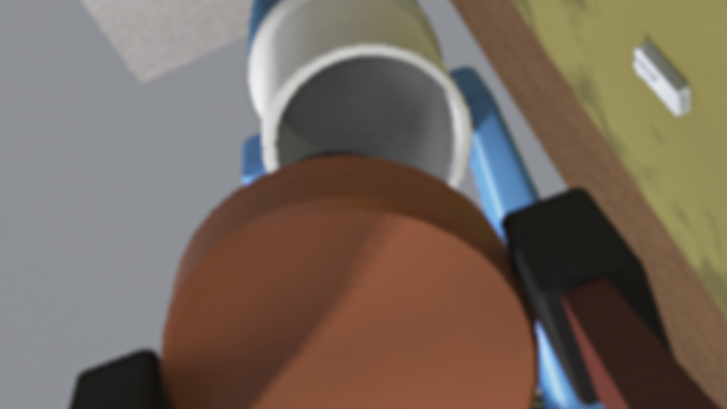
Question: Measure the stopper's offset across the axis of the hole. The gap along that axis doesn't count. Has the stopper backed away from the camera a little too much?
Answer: Yes
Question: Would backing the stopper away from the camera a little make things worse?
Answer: Yes
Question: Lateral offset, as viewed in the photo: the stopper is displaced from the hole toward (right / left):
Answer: Left
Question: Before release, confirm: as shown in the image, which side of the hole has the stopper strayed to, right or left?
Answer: Left
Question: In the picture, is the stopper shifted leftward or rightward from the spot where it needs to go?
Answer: It's shifted leftward.
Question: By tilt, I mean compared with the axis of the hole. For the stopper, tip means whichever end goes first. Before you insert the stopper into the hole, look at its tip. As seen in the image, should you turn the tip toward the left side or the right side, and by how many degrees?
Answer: The left side, 3 degrees
